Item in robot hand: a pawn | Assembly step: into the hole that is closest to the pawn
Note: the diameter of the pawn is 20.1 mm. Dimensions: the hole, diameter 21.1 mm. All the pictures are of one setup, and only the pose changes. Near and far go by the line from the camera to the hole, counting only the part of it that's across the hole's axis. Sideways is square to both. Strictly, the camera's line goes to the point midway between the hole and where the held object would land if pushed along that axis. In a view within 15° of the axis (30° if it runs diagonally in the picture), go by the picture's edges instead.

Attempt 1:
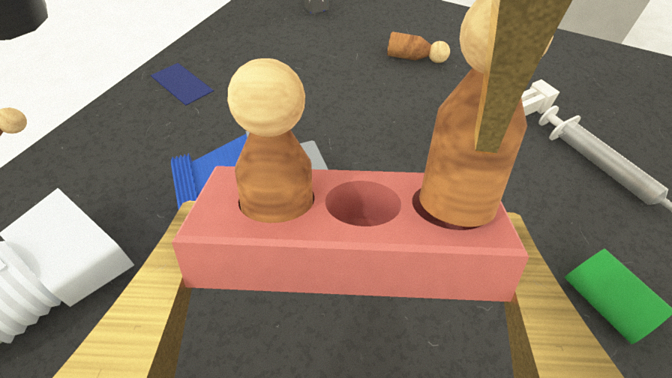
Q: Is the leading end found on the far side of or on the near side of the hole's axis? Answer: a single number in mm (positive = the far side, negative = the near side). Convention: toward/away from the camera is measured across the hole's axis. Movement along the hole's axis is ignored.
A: -1.4
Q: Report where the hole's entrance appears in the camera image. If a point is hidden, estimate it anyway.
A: [450, 204]

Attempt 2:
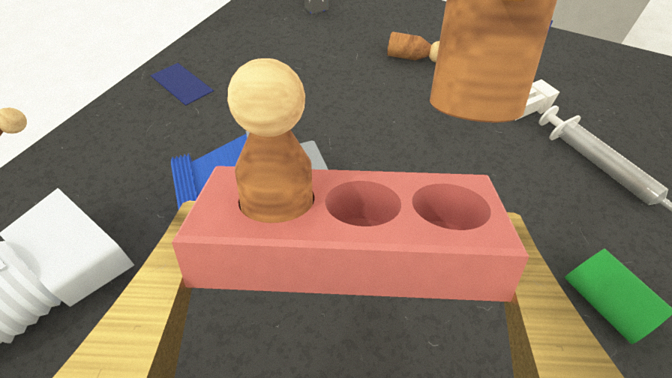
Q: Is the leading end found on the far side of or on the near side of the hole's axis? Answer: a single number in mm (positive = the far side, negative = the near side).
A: -3.7
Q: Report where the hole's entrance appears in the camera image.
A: [450, 204]

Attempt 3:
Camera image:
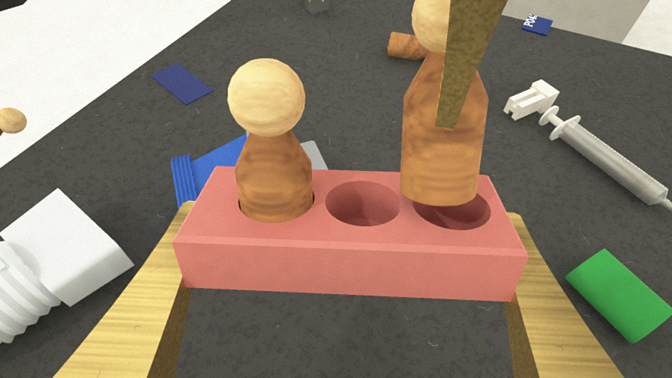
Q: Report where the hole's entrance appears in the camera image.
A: [450, 204]

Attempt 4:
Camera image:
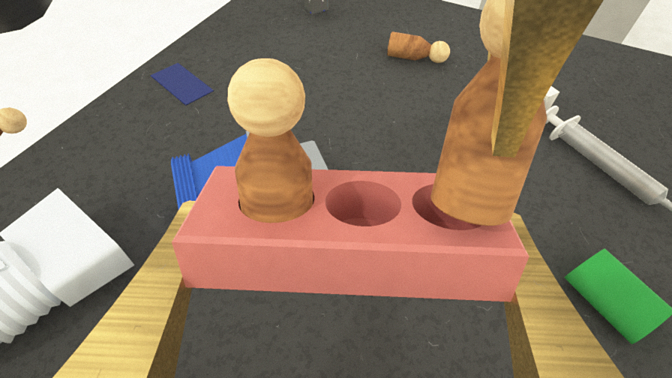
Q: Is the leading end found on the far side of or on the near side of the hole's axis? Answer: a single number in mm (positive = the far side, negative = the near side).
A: -5.1
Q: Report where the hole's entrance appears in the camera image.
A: [450, 204]
